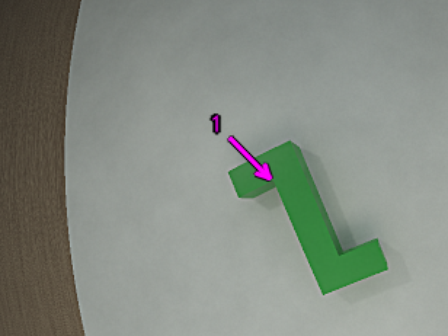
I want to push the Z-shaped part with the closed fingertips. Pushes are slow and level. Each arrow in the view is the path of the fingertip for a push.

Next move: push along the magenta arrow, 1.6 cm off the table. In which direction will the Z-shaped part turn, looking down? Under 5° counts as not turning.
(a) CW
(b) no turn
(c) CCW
b
